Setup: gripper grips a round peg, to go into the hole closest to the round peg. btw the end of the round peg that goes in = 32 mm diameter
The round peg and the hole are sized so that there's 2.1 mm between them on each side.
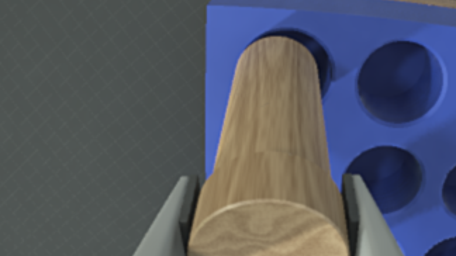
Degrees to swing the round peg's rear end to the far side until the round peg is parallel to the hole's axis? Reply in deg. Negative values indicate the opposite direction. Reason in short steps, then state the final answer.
Tip at (276, 74)
50 mm back along its center line: (273, 141)
If it were straight, that would be at (272, 129)
The difference has a component of 12.1 px to the far side
At about 2.97 px/mm, that's 12.1 / 2.97 = 4.1 mm
Its rear end leans asin(4.1 / 50) = 5° that way, so its tip points to the near side
Answer: -5
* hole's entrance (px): (286, 74)
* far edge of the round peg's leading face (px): (275, 110)
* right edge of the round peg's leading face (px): (317, 76)
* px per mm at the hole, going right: 2.5
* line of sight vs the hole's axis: 19°
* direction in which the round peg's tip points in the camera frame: [0.02, -0.56, 0.83]
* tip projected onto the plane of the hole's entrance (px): (276, 72)
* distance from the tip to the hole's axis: 4.1 mm
